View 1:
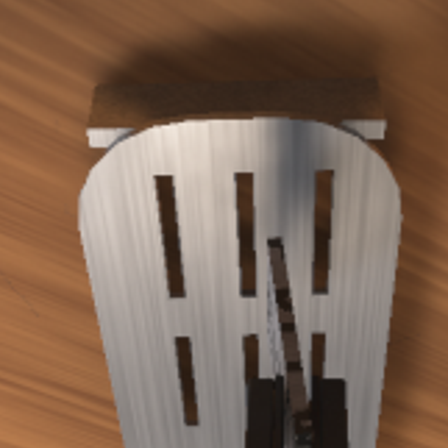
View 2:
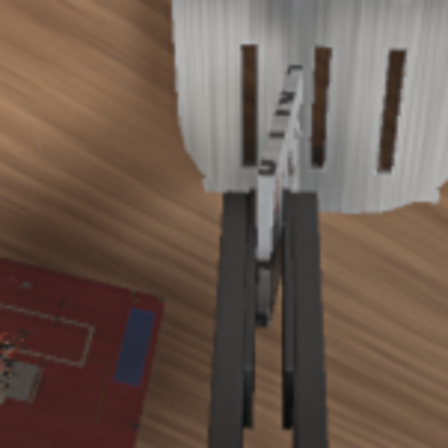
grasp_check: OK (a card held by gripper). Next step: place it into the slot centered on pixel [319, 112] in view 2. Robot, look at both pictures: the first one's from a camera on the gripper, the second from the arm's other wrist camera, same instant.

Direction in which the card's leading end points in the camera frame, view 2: [0.17, -0.52, 0.84]
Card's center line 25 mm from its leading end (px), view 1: [295, 436]
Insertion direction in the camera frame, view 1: [-0.02, -0.74, 0.67]
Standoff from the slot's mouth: 9.5 mm
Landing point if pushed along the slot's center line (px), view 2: [296, 100]
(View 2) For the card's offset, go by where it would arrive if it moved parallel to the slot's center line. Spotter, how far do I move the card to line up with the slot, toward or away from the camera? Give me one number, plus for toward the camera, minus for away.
-2.2 mm
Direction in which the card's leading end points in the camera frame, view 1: [-0.10, -0.81, 0.58]
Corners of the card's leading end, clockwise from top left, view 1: [266, 236], [281, 235], [280, 340], [267, 341]
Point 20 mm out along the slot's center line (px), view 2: [316, 189]
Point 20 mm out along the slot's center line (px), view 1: [248, 333]
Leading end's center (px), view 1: [274, 292]
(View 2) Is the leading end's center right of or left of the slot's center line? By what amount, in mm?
Left, 3.9 mm
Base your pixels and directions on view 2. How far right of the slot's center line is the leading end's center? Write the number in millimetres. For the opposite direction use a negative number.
-3.9
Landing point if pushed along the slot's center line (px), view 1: [272, 249]
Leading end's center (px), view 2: [293, 134]
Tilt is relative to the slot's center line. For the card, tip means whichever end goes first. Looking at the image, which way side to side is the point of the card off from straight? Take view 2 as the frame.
Right
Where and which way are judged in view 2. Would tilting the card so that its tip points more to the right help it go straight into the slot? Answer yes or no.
no
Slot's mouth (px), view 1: [246, 239]
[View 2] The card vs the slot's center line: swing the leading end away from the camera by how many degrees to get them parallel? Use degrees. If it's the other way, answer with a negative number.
-6.6
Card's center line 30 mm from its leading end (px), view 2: [266, 246]
